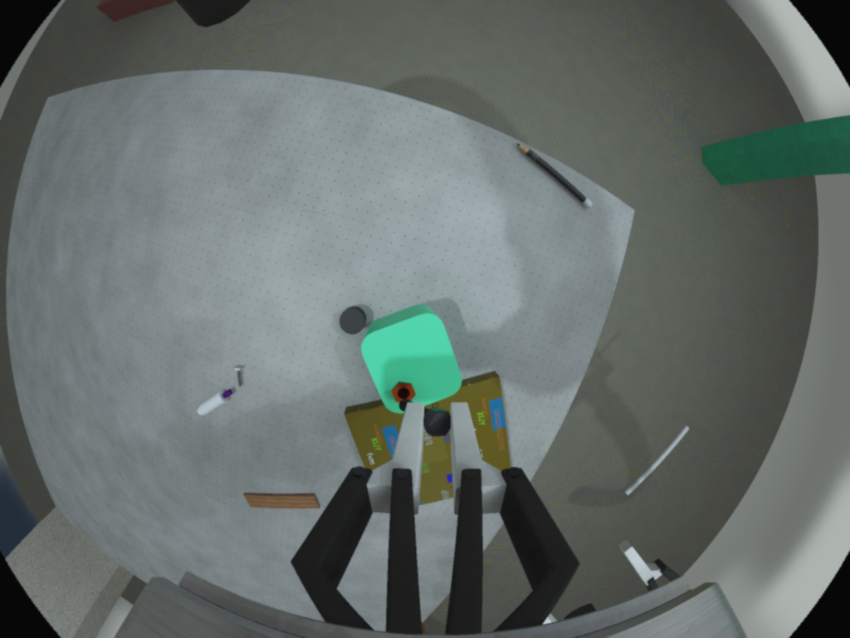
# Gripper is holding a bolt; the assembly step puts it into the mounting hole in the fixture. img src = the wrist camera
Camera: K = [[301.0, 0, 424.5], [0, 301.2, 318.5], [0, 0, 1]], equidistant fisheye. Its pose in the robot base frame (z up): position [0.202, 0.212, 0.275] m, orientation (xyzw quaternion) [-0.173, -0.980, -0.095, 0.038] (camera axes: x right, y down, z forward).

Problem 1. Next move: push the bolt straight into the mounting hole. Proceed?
Not yet. Swing the bolt's tail end 19.4° to the left and 12.6° away from the viewer, pivoting on its leading end. Then push it straight in.

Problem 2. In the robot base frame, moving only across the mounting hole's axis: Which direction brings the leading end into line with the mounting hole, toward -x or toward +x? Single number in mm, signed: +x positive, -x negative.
0

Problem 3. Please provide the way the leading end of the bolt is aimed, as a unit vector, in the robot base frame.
[0.38, 0.11, -0.92]

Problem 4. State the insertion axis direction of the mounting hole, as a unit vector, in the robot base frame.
[0.00, 0.00, -1.00]

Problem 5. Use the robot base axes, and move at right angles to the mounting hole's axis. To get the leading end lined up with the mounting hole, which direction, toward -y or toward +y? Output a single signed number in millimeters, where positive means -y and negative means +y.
0

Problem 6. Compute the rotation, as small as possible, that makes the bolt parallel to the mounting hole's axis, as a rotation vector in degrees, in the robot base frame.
[-6, 22, 0]

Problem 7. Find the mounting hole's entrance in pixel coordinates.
(403, 393)

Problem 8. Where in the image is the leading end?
(404, 404)

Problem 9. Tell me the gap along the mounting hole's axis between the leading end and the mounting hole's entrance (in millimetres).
17 mm

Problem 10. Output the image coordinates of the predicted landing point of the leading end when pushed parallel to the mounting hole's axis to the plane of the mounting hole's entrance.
(403, 393)

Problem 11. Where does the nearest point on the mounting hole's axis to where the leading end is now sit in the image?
(404, 404)

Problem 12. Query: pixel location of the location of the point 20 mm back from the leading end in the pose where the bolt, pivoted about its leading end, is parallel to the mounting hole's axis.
(406, 420)
